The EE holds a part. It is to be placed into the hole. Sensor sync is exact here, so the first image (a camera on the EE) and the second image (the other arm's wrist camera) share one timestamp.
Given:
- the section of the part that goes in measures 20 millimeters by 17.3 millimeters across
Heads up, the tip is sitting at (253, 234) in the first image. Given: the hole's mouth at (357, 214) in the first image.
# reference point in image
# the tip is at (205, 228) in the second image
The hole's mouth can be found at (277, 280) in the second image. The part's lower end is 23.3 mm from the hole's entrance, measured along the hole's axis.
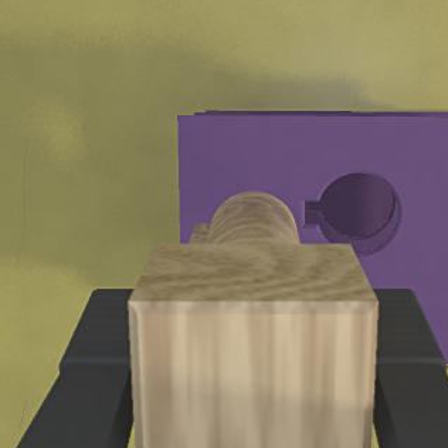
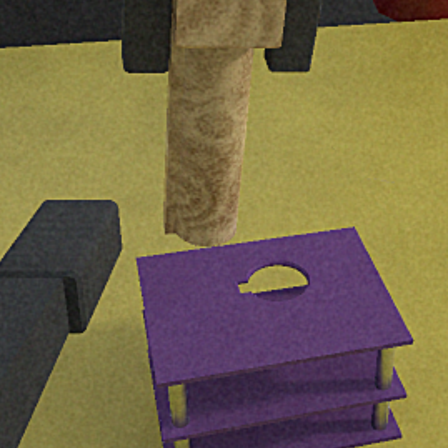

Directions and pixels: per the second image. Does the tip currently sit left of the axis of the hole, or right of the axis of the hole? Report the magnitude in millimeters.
20 mm left

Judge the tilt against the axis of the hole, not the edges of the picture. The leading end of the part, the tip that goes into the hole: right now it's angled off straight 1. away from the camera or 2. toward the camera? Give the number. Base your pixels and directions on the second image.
1

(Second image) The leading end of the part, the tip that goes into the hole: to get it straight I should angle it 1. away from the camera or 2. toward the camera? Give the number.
2

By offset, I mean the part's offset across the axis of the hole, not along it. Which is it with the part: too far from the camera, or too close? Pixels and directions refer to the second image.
Too close to the camera, 5 mm.

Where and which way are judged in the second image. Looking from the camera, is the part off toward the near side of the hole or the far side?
Near side

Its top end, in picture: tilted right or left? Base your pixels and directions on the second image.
right

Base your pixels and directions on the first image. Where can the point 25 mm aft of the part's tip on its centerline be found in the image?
(253, 265)

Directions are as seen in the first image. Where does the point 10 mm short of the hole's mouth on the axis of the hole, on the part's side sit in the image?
(358, 220)

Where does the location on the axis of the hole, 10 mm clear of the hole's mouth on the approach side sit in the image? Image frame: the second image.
(277, 253)

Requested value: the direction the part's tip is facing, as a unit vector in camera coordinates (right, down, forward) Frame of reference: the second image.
[-0.13, 0.79, 0.60]

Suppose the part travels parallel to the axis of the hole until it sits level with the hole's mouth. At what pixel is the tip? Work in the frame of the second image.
(209, 292)

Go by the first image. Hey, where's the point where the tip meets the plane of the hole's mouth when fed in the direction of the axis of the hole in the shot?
(264, 216)
